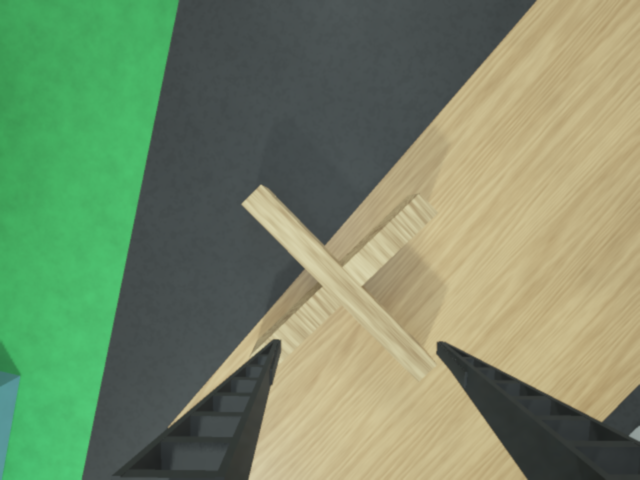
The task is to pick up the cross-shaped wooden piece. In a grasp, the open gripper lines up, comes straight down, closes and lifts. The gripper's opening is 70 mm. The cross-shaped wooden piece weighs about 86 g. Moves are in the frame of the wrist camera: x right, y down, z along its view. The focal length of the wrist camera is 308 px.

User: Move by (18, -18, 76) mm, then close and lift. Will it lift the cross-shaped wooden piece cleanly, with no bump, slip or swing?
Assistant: No

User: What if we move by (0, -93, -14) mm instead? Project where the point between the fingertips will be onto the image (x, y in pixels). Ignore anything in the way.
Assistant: (363, 129)

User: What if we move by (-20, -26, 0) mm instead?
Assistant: (314, 289)

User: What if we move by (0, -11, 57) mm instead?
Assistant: (347, 298)

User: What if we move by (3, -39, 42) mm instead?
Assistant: (354, 255)
